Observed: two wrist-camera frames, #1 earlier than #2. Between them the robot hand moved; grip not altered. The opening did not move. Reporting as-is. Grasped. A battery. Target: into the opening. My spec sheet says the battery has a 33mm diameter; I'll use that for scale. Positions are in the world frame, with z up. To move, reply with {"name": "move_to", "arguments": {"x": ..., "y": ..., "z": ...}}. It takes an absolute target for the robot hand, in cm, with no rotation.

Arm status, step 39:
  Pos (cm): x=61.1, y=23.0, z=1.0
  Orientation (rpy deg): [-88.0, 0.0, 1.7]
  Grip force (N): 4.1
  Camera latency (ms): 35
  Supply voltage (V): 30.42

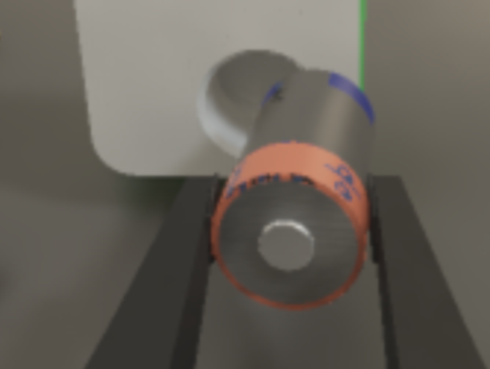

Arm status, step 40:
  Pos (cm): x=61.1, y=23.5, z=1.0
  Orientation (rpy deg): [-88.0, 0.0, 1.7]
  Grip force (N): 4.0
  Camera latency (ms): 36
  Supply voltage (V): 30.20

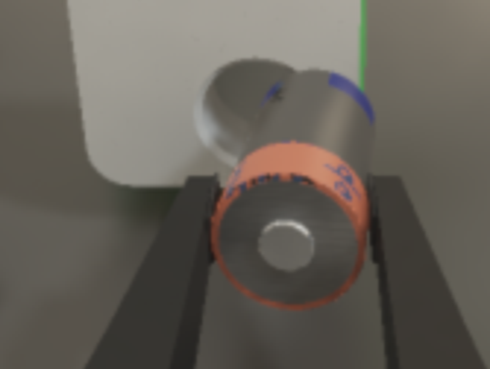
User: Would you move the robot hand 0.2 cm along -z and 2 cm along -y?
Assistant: {"name": "move_to", "arguments": {"x": 61.1, "y": 21.5, "z": 0.8}}

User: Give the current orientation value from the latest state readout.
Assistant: [-88.0, 0.0, 1.7]
